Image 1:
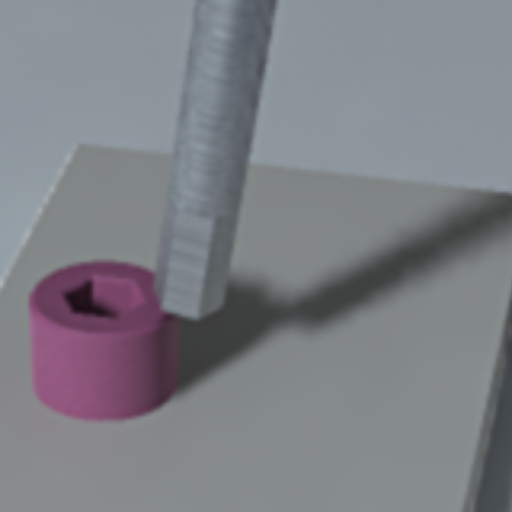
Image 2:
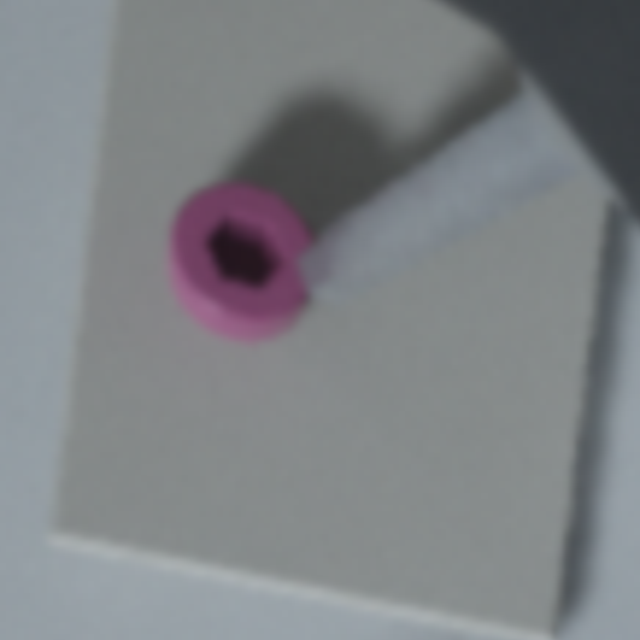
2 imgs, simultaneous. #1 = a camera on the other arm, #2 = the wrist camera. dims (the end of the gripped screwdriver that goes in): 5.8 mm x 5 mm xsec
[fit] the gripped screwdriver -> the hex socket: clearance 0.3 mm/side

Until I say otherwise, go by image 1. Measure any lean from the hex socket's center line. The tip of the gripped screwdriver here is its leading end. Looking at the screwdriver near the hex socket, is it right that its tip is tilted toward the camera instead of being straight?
No

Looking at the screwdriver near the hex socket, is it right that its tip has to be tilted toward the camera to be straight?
Yes

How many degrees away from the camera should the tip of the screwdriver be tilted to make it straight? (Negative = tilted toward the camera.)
-6°

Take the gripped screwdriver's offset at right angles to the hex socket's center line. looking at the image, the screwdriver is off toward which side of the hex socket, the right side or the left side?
the right side

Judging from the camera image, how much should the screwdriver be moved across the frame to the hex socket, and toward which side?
6.7 mm toward the left

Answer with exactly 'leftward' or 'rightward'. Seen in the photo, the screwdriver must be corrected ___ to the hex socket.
leftward

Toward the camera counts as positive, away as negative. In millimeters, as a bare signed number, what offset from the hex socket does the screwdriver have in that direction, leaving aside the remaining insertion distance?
1.6

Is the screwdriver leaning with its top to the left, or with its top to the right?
Top to the right
